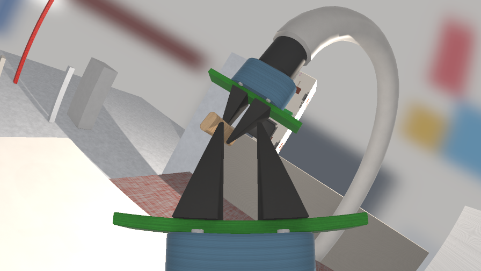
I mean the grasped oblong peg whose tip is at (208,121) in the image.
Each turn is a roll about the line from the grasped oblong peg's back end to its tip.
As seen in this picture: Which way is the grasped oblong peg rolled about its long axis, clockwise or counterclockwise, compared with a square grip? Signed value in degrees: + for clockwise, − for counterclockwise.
5
